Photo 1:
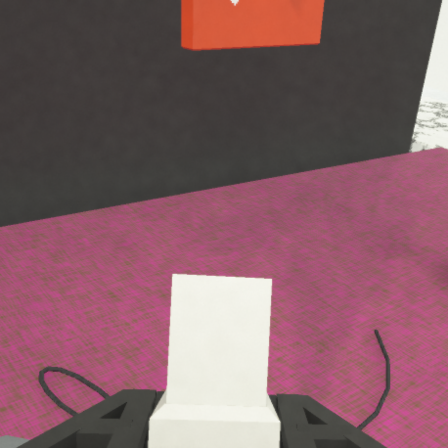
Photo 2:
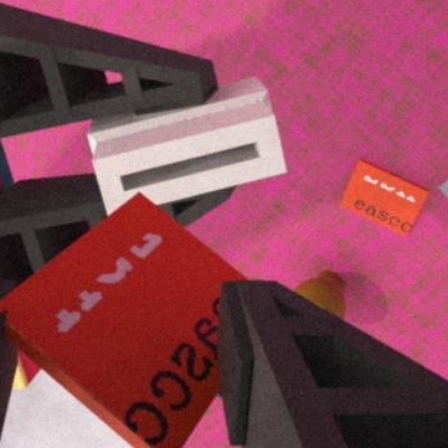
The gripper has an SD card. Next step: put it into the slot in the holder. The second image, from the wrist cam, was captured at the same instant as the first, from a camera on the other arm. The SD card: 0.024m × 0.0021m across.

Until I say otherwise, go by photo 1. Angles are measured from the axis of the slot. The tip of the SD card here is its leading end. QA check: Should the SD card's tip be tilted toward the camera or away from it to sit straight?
The tip should be tilted 29° toward the camera.
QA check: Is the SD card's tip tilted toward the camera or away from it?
The tip is tilted 29° away from the camera.
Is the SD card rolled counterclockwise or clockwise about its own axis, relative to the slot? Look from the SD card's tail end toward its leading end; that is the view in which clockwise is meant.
Clockwise
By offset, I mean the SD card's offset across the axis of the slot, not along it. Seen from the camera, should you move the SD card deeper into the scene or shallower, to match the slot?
Deeper
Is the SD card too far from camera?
No
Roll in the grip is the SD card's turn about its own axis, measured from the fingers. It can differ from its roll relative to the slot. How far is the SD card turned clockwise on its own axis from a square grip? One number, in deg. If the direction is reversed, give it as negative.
+27
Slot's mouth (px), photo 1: (222, 279)
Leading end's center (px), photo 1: (256, 46)
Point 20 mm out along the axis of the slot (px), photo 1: (229, 130)
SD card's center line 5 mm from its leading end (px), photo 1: (259, 4)
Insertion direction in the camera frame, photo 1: [-0.05, 1.00, -0.01]
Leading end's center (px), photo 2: (204, 250)
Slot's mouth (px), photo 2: (190, 166)
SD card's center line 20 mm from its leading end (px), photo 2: (132, 327)
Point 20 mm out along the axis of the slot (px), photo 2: (198, 202)
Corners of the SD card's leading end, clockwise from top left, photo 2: (139, 190), (277, 301), (269, 311), (133, 201)
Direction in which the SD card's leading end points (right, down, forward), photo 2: [0.40, -0.34, 0.85]
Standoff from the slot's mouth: 31.3 mm
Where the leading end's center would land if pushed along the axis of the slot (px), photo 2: (190, 183)
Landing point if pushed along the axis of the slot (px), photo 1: (245, 280)
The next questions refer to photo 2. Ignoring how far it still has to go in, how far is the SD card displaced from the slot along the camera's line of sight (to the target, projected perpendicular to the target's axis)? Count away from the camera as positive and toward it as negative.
+3.1 mm
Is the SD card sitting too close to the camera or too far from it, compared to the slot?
Too far
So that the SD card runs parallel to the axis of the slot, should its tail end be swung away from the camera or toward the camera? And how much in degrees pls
Toward, 1°
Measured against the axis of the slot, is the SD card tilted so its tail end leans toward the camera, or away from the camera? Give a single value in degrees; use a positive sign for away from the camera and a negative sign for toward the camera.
+1
